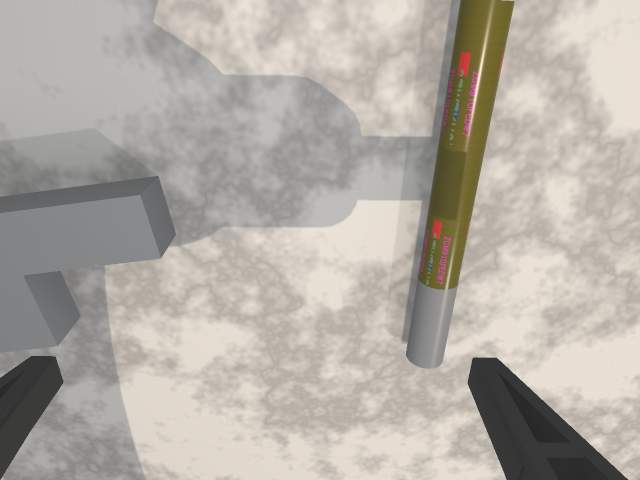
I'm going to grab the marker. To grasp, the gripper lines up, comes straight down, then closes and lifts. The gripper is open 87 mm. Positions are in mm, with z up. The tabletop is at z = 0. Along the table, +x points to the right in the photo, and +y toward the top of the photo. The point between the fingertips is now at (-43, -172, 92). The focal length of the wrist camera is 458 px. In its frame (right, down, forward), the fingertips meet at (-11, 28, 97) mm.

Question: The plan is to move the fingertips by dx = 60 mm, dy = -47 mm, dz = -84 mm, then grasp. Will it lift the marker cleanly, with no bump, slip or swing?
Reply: Yes

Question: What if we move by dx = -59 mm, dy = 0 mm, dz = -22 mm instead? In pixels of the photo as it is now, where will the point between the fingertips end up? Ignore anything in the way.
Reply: (41, 310)
